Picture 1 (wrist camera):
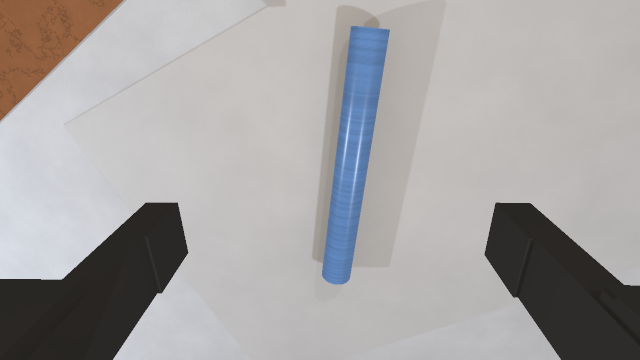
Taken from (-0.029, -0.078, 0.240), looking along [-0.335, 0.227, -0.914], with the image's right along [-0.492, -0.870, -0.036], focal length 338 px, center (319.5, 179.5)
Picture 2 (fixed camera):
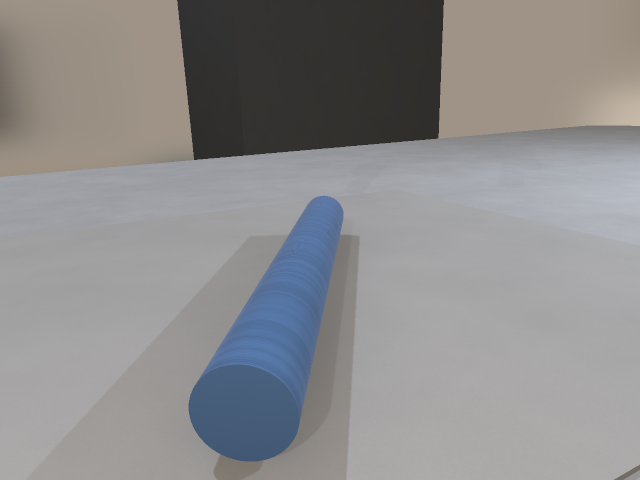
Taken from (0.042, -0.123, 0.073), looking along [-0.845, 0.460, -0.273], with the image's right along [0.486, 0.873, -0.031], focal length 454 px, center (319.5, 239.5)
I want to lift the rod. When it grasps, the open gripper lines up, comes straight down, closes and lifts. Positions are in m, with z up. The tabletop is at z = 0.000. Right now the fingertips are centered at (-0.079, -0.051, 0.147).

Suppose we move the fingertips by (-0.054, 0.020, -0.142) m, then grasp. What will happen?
It's held firmly, and lifts cleanly.
